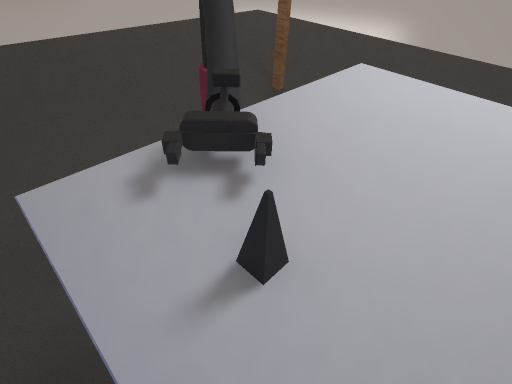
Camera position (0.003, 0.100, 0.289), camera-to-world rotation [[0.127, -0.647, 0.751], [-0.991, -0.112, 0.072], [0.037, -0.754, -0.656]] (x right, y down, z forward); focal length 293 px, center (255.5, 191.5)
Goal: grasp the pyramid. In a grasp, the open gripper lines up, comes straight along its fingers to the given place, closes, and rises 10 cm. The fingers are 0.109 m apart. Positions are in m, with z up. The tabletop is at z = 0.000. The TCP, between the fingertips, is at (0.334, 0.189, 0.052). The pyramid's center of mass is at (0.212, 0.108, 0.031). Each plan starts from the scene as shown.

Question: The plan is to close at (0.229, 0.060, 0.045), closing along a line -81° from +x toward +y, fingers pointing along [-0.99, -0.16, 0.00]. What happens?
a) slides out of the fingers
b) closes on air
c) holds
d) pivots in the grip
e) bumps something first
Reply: e

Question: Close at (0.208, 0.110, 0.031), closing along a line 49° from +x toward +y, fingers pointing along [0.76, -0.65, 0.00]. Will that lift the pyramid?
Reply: Yes.

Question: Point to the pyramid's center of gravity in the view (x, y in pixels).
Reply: (263, 244)
